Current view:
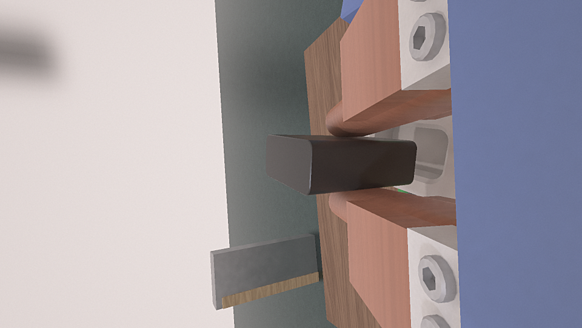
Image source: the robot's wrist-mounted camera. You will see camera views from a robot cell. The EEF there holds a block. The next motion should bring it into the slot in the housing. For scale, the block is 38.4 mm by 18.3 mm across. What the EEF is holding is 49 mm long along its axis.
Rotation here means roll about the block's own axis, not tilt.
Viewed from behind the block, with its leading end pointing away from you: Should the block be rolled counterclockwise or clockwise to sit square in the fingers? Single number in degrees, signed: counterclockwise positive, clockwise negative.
+10

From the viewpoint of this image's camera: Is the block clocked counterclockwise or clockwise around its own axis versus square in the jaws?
clockwise
